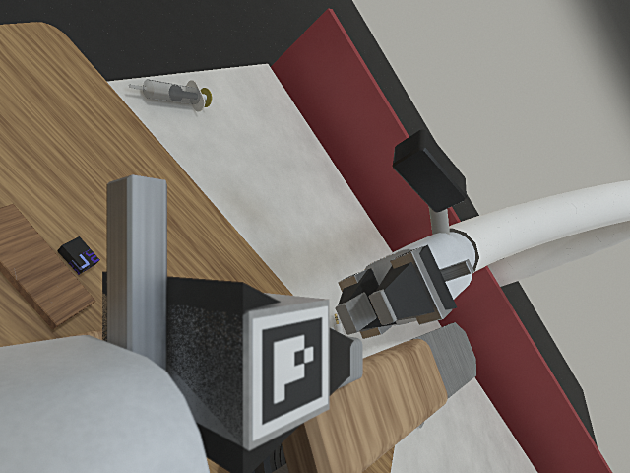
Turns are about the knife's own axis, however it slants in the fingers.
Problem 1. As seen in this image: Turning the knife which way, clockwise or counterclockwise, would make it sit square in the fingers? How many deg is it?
22.4 degrees clockwise
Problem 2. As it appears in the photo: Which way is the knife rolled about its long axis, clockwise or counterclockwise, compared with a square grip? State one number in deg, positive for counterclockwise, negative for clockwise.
+22.4
